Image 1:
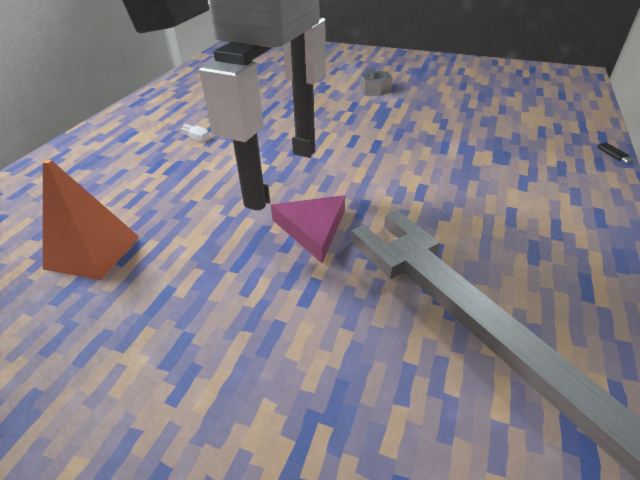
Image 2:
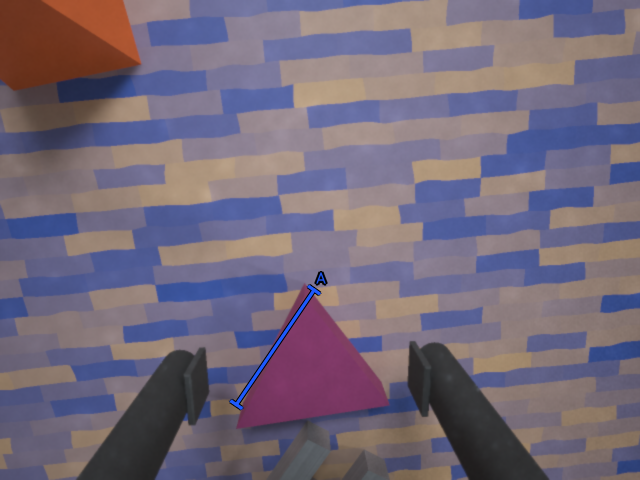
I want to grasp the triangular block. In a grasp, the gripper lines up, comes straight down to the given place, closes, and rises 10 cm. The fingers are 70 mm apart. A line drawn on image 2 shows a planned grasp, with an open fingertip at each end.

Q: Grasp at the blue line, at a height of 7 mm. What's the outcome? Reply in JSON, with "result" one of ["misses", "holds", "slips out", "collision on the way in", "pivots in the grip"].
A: {"result": "collision on the way in"}
